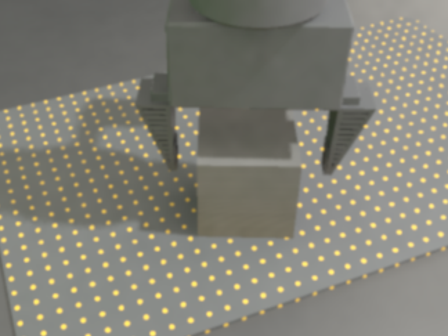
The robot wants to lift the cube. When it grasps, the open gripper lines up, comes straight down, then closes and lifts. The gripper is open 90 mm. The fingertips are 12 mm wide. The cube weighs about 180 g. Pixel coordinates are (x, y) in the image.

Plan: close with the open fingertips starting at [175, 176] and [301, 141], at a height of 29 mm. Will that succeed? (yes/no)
yes
